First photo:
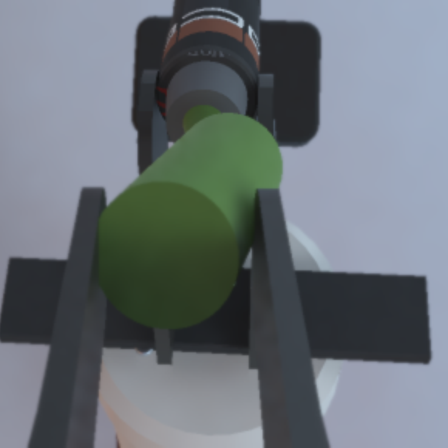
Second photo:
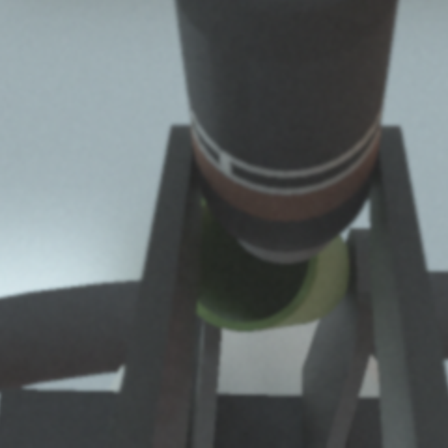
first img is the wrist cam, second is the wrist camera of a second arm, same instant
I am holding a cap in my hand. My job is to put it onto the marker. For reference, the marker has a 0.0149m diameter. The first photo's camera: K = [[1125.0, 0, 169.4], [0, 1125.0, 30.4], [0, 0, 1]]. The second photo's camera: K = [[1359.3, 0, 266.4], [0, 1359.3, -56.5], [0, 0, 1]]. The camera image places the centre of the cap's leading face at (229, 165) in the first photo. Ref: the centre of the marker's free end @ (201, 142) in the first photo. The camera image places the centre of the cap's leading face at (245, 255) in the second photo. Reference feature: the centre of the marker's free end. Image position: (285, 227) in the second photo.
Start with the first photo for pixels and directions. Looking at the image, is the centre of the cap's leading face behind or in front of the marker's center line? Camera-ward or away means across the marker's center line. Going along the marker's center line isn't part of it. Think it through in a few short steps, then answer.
Leading end at (229, 165), marker at (201, 142)
Gap along the axis ≈ 4.4 mm
Pushed straight on, it lands at (230, 153)
Its miss has a component of 7.9 px away from the viewer
Scale that way ≈ 5.22 px/mm
Offset = 7.9 / 5.22 = 1.5 mm
Answer: Behind

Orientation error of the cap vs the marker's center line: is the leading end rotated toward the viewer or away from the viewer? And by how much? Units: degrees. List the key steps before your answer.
Leading end at (229, 165)
50 mm back along its center line: (172, 244)
If it were straight, that would be at (216, 362)
The difference has a component of 99.2 px toward the viewer
At about 6.71 px/mm, that's 99.2 / 6.71 = 14.8 mm
Its rear end leans asin(14.8 / 50) = 17° that way, so its leading end points away from the viewer
Answer: 17° away

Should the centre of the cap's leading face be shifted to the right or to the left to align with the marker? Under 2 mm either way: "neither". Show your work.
Leading end at (229, 165), marker at (201, 142)
Gap along the axis ≈ 4.4 mm
Pushed straight on, it lands at (230, 153)
Its miss has a component of 29.2 px to the right
Scale that way ≈ 5.91 px/mm
Offset = 29.2 / 5.91 = 4.9 mm
Answer: Left

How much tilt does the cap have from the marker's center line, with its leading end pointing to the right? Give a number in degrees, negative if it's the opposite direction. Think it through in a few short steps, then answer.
Leading end at (229, 165)
50 mm back along its center line: (172, 244)
If it were straight, that would be at (216, 362)
The difference has a component of 54.8 px to the left
At about 8.09 px/mm, that's 54.8 / 8.09 = 6.8 mm
Its rear end leans asin(6.8 / 50) = 8° that way, so its leading end points to the right
Answer: 8

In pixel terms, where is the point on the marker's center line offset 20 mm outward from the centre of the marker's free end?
(194, 204)

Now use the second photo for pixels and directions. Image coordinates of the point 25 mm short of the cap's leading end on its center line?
(271, 261)

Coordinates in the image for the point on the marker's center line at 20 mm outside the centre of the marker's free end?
(285, 283)

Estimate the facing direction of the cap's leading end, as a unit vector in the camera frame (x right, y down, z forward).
[-0.13, -0.25, -0.96]

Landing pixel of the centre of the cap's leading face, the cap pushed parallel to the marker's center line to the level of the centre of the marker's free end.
(244, 242)
